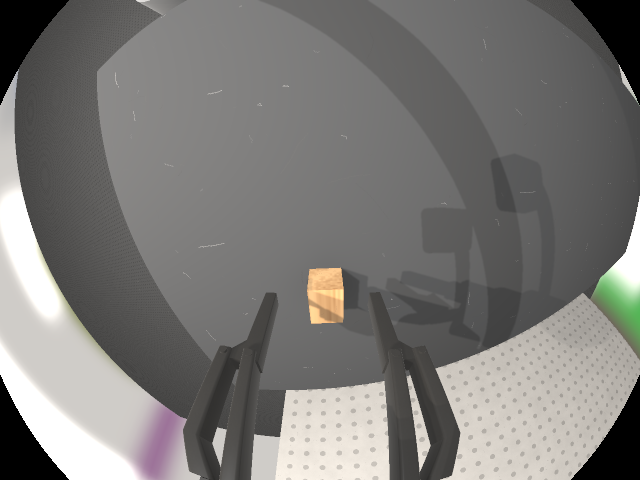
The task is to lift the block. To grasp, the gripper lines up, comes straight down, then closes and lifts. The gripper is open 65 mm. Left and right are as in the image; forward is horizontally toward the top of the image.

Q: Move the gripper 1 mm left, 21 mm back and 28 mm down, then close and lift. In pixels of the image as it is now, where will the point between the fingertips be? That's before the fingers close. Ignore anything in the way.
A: (321, 296)

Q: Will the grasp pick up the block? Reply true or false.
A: true
